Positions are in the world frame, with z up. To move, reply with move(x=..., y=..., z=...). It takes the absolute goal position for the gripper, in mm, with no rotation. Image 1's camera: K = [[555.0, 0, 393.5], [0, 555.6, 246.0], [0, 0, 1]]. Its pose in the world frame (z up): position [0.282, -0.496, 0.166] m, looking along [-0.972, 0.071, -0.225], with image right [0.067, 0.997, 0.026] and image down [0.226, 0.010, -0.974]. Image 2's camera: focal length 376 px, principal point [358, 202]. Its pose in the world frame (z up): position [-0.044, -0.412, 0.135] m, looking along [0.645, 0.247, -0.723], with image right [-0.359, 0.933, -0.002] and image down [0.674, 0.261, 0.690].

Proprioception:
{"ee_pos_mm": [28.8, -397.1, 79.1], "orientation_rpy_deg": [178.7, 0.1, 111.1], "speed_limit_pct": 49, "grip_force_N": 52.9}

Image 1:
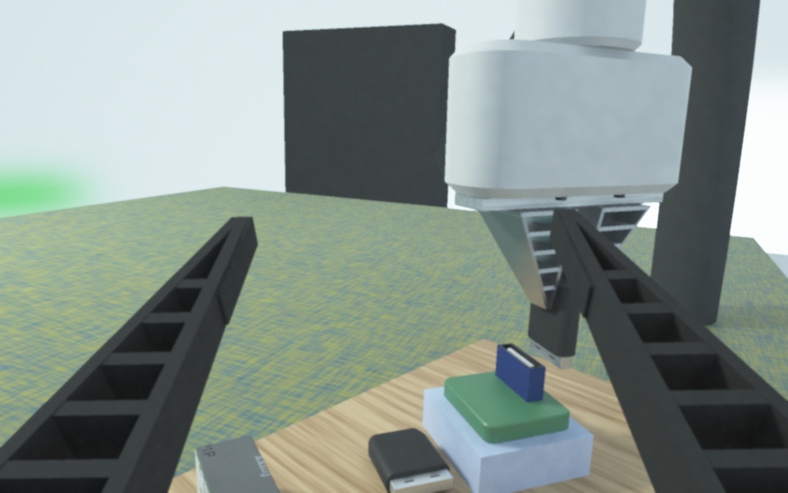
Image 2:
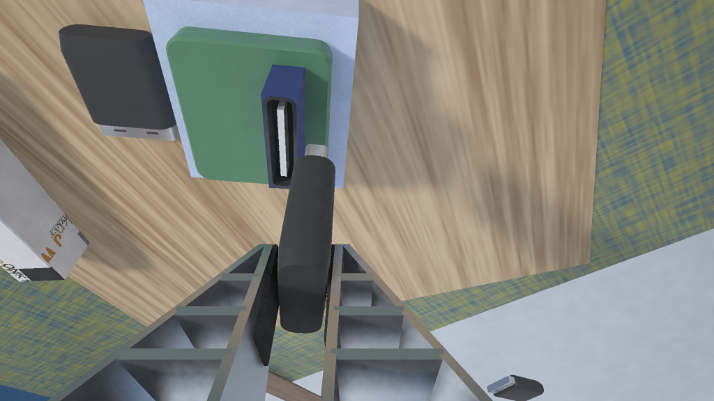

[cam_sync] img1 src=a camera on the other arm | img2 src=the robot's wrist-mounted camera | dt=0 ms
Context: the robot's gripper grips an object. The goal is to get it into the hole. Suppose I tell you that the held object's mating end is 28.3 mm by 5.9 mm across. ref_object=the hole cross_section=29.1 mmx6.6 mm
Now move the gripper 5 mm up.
move(x=28.8, y=-397.1, z=84.1)
